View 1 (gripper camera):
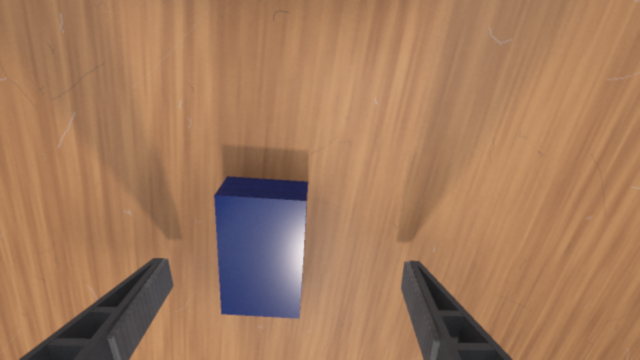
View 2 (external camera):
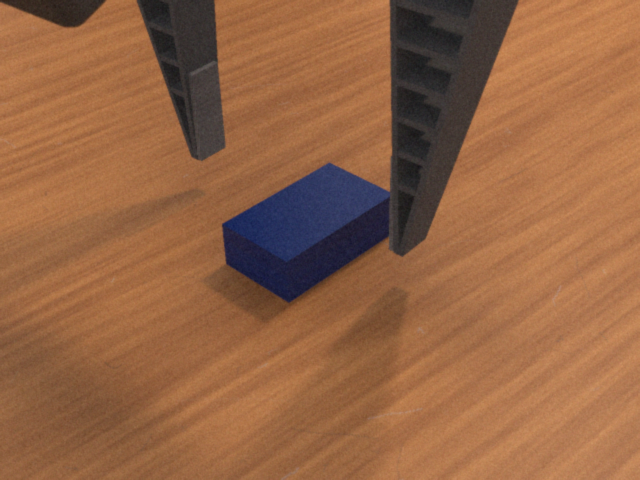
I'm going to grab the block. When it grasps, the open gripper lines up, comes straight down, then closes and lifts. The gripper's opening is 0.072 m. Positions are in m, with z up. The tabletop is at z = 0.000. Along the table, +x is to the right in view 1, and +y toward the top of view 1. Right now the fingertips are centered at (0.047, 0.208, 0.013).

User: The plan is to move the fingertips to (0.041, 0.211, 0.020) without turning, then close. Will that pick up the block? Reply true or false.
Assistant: false

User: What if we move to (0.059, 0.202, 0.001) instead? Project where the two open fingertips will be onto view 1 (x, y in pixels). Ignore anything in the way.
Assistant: (222, 264) and (427, 266)

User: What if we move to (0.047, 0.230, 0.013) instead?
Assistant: (158, 209) and (409, 212)
